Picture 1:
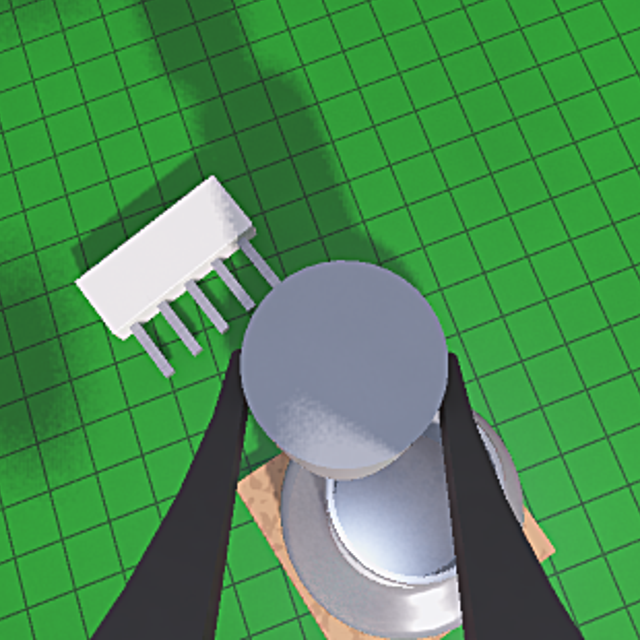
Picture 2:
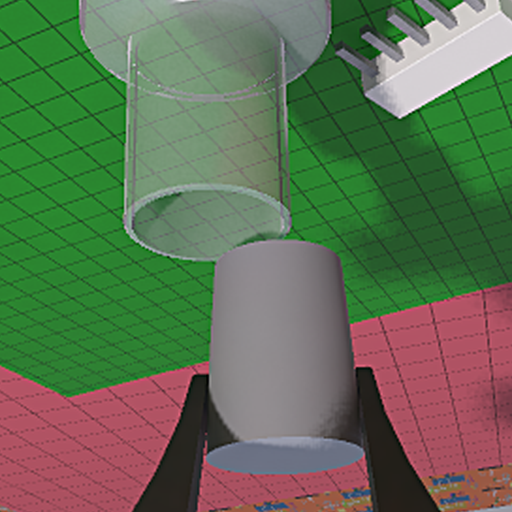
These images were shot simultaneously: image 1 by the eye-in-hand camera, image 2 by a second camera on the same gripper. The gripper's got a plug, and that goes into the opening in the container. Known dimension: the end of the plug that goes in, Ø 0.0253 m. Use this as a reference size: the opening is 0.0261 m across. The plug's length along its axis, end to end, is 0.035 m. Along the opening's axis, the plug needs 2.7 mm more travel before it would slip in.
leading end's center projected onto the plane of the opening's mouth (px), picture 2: (277, 253)
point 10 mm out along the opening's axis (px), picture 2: (208, 280)
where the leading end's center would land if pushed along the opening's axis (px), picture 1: (343, 406)
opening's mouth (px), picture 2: (208, 226)
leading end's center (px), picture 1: (343, 404)
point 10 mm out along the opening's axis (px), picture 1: (420, 481)

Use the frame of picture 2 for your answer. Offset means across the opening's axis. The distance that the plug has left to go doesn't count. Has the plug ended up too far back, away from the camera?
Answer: Yes

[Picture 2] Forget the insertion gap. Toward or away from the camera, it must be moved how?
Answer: Toward the camera
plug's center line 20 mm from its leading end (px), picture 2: (282, 371)
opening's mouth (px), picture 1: (415, 487)
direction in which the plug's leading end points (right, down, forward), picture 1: [-0.01, 0.38, 0.93]
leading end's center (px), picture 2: (278, 267)

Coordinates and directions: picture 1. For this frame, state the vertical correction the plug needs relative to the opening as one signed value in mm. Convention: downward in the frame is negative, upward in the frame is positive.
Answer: -12.4 mm

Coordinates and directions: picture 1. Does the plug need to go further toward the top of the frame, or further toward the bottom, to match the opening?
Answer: Further toward the bottom
